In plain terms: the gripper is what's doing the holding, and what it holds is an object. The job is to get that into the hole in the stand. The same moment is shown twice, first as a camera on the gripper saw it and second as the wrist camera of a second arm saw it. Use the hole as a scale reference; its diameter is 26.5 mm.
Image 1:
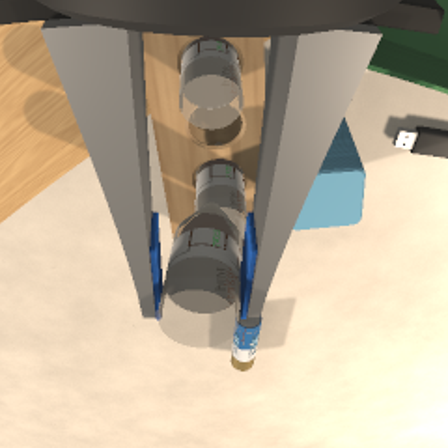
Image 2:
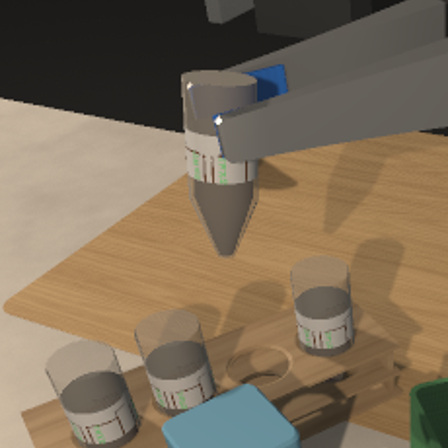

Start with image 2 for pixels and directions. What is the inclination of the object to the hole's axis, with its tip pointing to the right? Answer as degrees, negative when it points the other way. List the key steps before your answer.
Tip at (226, 255)
50 mm back along its center line: (221, 123)
If it were straight, that would be at (199, 130)
The difference has a component of 23.0 px to the right
At about 2.88 px/mm, that's 23.0 / 2.88 = 8.0 mm
Its back end leans asin(8.0 / 50) = 9° that way, so its tip points to the left
=> -9
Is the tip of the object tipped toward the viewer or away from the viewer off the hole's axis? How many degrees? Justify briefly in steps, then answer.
If it were straight, the object would be seen about 60° from end-on
It's seen about 67° from end-on
Its back end leans 67 - 60 = 7° away from the viewer, so its tip points toward the viewer
=> 7° toward
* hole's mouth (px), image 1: (215, 125)
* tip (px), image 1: (212, 208)
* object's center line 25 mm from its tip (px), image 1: (207, 244)
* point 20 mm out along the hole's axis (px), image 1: (216, 149)
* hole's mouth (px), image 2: (259, 364)
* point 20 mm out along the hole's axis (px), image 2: (252, 329)
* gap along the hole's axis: 56.2 mm
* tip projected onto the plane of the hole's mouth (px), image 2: (249, 364)
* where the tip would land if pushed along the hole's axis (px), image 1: (210, 131)
